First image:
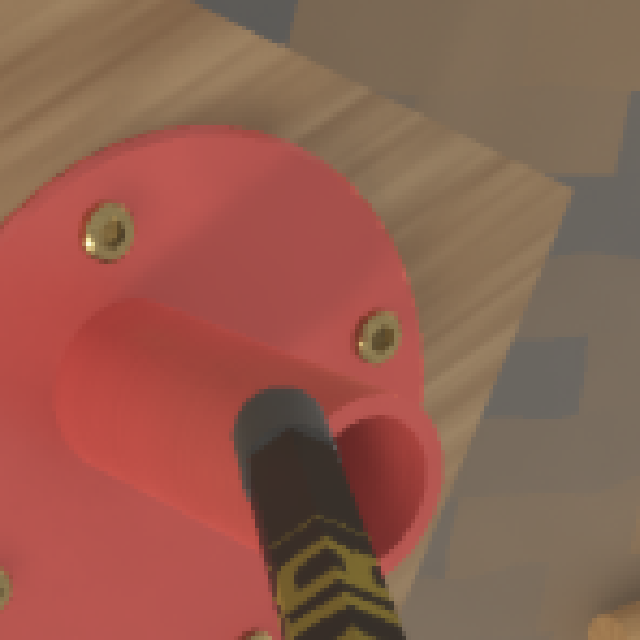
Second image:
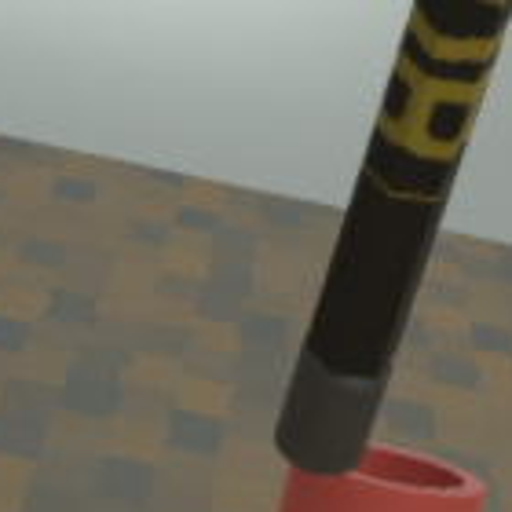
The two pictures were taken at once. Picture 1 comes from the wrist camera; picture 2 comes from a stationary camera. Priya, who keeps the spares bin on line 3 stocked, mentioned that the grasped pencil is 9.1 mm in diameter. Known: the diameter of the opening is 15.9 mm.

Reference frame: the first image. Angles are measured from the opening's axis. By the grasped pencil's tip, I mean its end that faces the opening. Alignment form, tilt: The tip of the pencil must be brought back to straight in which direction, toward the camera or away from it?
The tip must be brought back 27° toward the camera.
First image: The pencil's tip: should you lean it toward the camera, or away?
toward
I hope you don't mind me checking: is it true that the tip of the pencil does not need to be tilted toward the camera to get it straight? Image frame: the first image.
No
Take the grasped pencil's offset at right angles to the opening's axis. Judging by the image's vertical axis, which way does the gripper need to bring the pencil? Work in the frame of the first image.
Down
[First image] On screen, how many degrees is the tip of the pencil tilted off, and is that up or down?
14°, up
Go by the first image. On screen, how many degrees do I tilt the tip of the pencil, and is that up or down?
14°, down
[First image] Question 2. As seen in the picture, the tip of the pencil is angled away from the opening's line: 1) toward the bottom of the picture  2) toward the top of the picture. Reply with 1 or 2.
2
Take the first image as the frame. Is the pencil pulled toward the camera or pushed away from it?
pulled
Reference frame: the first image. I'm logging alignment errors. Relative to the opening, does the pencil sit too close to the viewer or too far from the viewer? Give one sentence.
It sits too close to the viewer.
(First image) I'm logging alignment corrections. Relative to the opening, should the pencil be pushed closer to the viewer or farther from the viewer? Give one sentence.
It should be pushed farther from the viewer.
